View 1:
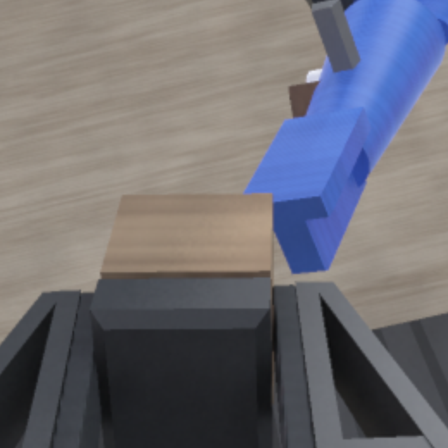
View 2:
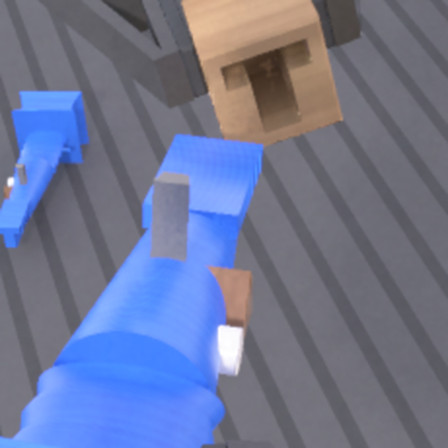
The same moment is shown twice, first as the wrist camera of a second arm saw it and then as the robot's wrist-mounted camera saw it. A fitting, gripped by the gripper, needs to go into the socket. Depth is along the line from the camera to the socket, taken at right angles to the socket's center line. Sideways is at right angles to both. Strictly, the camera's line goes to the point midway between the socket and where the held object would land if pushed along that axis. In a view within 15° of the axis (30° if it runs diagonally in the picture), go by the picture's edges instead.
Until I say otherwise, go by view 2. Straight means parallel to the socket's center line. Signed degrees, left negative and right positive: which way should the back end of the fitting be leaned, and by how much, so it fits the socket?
+17°

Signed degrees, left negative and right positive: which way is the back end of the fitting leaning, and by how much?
-17°

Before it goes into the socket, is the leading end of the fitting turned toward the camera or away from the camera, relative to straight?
away

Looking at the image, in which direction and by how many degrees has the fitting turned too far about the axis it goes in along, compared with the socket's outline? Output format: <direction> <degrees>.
clockwise 19

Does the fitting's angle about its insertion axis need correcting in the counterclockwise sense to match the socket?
Yes.

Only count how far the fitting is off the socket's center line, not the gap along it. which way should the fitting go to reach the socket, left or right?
right

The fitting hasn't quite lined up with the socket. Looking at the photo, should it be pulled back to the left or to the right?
It should be pulled back to the right.

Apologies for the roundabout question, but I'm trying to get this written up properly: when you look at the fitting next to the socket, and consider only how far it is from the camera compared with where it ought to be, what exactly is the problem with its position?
It's too far from the camera
